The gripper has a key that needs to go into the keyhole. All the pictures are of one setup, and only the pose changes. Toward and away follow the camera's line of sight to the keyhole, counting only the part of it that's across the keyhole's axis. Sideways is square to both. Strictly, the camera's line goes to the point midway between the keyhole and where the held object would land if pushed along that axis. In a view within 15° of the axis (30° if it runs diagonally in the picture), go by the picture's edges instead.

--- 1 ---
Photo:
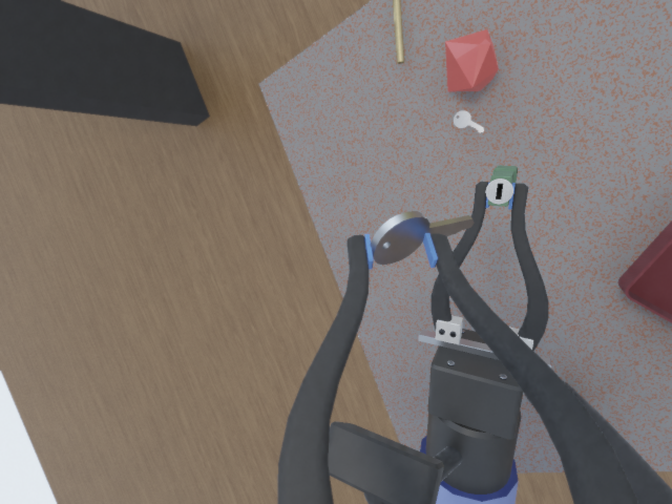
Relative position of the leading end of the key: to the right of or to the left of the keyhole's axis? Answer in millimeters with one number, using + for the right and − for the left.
-7.1
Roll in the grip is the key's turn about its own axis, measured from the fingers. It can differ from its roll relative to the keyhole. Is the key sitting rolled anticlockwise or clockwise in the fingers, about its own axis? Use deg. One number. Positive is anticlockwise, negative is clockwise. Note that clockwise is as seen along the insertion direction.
-26
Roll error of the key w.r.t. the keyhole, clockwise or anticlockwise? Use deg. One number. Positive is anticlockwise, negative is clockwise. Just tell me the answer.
-29
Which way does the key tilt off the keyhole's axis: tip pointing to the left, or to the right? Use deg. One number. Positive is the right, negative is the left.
33
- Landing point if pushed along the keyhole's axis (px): (485, 201)

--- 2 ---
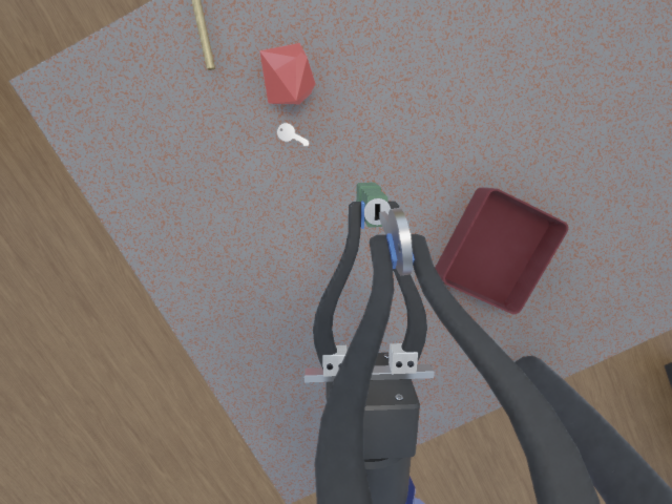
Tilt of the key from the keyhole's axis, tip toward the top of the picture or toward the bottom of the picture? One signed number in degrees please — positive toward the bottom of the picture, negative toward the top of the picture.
0
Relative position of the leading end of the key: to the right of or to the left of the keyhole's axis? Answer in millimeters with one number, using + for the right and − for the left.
-0.2
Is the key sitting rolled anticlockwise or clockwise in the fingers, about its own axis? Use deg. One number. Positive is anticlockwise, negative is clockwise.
8
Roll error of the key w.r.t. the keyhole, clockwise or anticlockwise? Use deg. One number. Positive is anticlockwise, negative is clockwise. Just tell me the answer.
8
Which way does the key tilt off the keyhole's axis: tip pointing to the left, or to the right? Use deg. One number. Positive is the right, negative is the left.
0
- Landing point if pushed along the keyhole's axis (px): (377, 211)

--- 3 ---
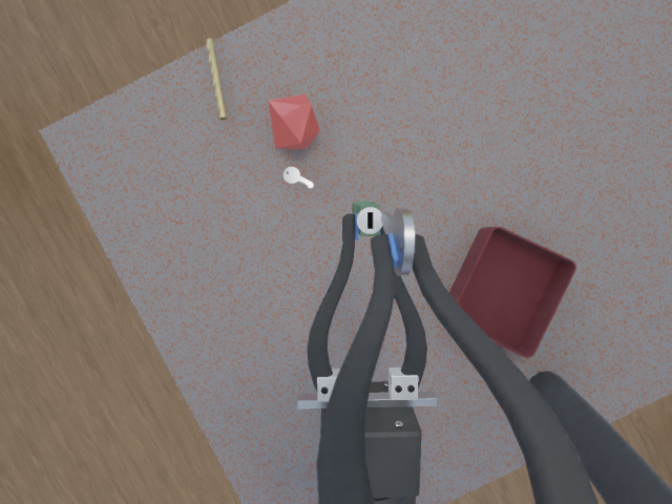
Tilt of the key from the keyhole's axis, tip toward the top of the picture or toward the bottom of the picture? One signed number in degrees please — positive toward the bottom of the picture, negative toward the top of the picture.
-9
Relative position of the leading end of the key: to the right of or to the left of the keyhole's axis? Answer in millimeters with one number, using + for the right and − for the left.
5.0
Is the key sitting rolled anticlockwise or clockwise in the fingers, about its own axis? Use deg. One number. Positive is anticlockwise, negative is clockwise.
-1
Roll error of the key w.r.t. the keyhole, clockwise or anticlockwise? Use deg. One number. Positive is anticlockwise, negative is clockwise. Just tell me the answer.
-1
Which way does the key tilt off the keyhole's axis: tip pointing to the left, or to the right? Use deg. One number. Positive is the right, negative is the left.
-2
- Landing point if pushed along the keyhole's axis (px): (379, 217)

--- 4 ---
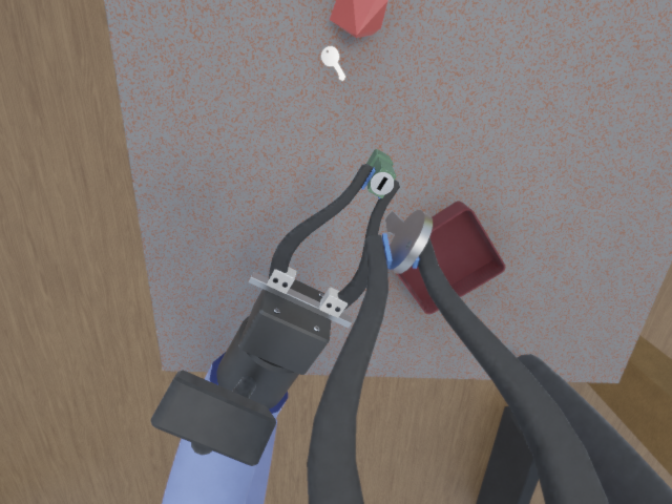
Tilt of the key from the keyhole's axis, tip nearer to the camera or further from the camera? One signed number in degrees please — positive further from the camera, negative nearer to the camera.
8
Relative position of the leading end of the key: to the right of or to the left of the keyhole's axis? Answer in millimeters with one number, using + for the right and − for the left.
-2.0
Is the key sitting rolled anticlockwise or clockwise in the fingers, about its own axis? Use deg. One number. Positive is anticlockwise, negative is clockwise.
-30
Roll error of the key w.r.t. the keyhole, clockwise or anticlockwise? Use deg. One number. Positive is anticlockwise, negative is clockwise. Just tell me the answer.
-1
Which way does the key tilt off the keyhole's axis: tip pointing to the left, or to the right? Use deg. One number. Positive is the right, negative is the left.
-7
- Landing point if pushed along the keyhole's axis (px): (379, 186)

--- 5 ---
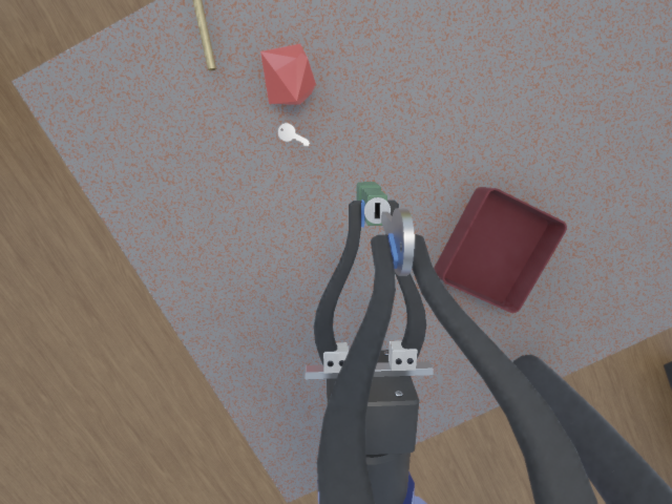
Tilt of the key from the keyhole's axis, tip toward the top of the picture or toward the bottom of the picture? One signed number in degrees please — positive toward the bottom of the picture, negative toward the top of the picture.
0
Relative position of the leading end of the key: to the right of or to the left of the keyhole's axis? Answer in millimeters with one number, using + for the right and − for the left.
0.0
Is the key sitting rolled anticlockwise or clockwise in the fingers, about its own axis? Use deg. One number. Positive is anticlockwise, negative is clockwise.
0
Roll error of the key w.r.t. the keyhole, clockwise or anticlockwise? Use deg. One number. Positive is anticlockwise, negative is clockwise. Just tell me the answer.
0
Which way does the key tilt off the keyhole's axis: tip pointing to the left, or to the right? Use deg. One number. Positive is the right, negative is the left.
0
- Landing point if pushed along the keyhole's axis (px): (377, 210)

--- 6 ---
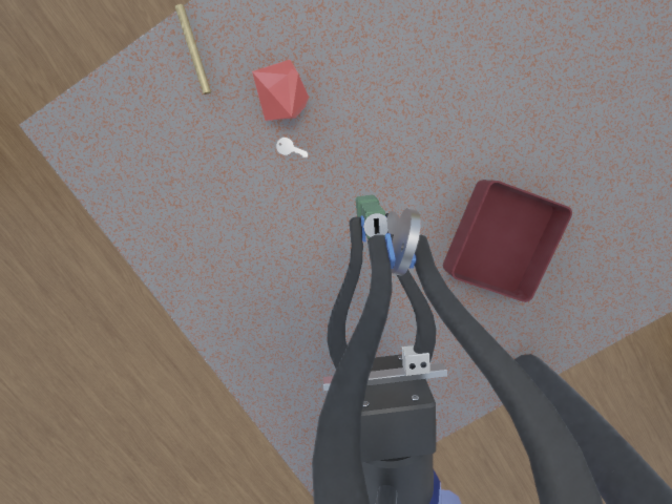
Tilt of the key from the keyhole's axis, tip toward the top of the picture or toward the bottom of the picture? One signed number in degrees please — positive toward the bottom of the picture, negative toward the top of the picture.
0
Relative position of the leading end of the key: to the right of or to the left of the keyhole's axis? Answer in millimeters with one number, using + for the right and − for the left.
2.4
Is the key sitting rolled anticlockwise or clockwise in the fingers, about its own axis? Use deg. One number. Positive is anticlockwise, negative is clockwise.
-14
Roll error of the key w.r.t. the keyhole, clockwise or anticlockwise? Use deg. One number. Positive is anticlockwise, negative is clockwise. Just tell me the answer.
-20
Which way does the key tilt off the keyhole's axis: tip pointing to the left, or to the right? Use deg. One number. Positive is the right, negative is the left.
3
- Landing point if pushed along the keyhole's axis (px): (381, 208)

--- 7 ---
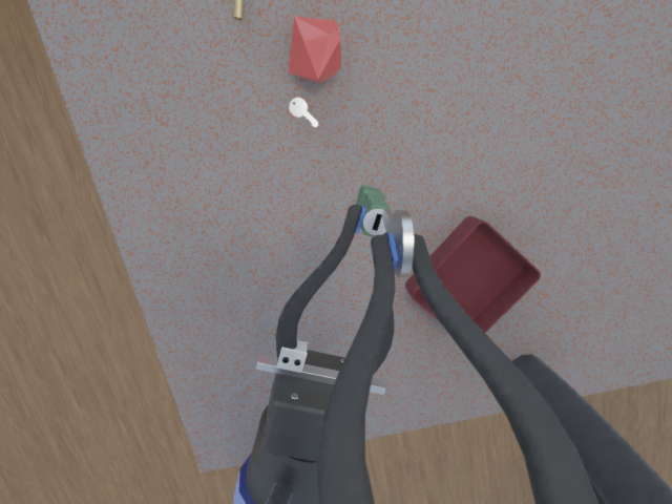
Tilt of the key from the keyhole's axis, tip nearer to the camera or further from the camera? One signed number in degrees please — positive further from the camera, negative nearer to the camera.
0
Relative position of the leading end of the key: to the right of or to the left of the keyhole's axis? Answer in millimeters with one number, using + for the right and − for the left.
5.1
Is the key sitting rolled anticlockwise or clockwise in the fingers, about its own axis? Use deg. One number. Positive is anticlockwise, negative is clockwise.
0
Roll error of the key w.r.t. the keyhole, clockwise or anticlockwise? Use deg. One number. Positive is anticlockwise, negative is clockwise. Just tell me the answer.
16
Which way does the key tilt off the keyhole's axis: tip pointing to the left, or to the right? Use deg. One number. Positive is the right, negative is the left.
0
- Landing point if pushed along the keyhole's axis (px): (382, 211)

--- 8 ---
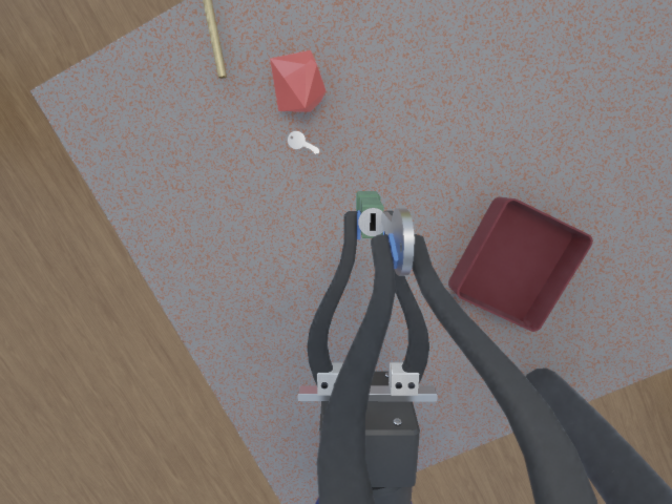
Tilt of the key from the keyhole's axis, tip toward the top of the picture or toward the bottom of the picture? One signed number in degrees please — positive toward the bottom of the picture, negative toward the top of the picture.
-1
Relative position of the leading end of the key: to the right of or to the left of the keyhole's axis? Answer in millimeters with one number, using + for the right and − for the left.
5.2
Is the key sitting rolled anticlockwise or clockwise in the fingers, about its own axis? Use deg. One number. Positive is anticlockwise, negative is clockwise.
0
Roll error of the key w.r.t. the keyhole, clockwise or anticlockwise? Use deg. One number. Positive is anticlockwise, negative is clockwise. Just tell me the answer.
0
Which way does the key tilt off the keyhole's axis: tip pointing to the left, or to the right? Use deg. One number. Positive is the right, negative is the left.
-3
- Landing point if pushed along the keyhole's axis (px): (383, 217)
